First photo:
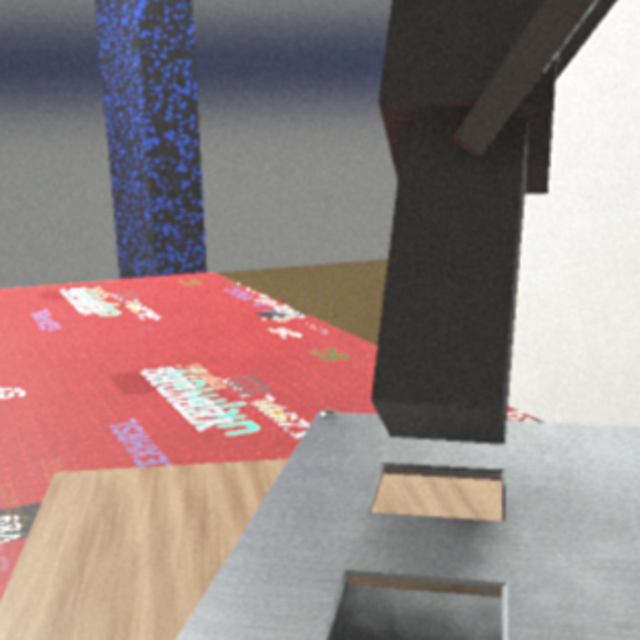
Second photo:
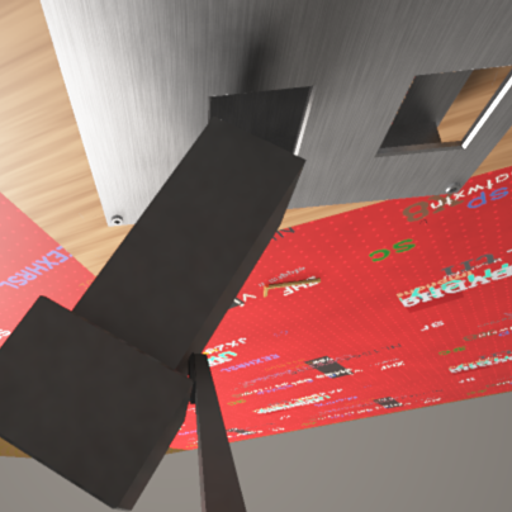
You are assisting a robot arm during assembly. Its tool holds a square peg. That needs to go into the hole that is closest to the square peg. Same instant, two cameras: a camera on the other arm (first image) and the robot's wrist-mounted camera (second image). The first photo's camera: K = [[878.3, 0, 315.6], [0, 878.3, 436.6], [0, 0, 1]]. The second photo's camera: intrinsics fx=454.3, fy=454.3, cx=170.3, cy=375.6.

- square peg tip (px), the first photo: (440, 425)
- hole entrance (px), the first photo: (438, 489)
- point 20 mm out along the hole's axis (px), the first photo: (440, 428)
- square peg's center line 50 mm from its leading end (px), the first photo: (455, 277)
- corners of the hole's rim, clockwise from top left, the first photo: (384, 463), (501, 470), (502, 519), (368, 510)
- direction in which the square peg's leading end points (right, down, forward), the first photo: [-0.13, 0.96, -0.25]
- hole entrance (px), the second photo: (255, 134)
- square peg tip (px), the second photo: (250, 173)
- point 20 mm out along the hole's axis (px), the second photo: (262, 173)
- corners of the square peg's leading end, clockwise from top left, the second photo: (216, 117), (304, 159), (280, 222), (207, 185)
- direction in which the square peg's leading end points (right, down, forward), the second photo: [0.51, -0.82, 0.26]
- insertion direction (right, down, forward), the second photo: [-0.07, -0.95, 0.30]
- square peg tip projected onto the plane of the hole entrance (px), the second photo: (244, 135)
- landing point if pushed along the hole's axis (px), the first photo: (438, 483)

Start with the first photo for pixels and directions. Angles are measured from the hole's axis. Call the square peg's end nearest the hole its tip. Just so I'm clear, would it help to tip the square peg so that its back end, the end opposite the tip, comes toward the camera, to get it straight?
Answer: Yes

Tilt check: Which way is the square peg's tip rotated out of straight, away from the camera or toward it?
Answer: The tip is rotated 35° toward the camera.

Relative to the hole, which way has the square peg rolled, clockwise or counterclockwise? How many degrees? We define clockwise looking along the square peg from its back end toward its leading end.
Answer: clockwise, 4°

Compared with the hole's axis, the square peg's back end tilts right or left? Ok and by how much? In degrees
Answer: right, 4°

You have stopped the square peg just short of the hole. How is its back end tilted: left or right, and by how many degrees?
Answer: Right, 4°

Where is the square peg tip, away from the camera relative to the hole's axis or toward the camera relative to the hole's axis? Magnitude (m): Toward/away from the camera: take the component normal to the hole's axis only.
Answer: away, 0.0046 m

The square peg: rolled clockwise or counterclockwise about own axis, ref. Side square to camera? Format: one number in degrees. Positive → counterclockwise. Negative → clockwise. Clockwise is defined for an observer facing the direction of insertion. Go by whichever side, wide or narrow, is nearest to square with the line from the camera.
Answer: -6

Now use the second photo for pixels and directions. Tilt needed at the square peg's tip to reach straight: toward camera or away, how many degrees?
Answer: Toward, 11°

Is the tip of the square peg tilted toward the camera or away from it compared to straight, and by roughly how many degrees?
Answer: Away from the camera, 11°

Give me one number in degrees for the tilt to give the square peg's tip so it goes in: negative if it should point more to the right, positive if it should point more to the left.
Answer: +33°

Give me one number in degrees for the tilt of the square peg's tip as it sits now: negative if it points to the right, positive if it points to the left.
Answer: -33°
